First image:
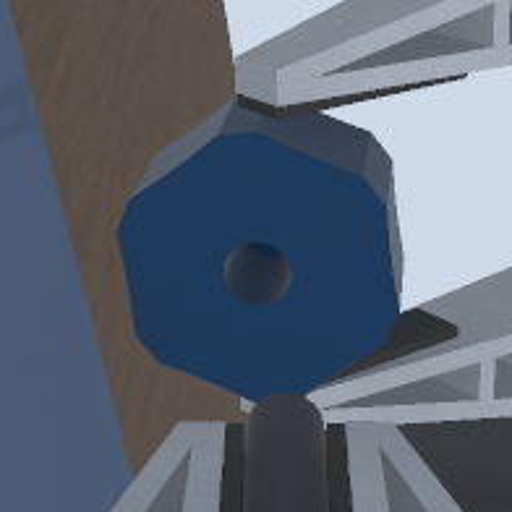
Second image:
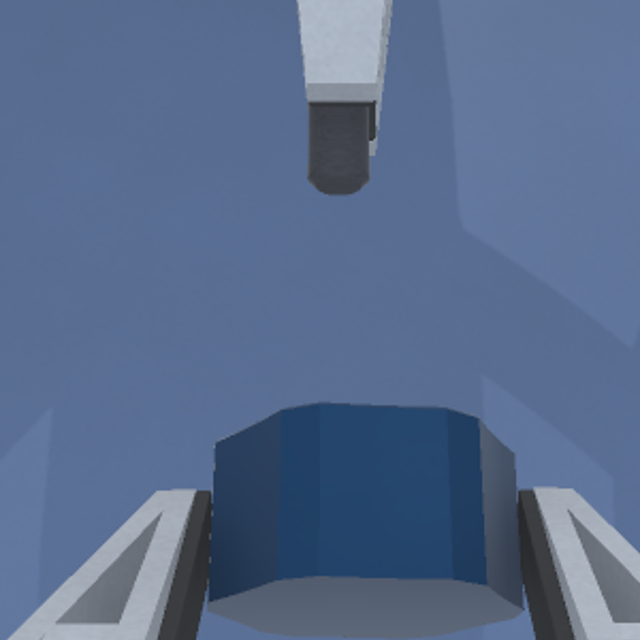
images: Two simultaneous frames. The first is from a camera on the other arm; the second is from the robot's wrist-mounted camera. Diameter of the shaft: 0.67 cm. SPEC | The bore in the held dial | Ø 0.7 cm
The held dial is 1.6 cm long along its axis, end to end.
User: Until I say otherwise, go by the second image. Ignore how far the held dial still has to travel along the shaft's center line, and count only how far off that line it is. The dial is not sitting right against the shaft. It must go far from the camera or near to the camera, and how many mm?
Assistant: Near to the camera, by 3 mm.
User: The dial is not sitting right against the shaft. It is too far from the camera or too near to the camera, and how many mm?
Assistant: Too far from the camera, by 3 mm.
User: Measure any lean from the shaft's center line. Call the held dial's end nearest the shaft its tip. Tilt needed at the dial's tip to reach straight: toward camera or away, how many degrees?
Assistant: Toward, 6°
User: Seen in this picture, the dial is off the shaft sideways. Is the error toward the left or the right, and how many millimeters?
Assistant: Toward the right, 3 mm
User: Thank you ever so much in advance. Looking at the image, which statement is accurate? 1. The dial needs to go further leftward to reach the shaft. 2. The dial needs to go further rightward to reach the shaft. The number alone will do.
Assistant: 1
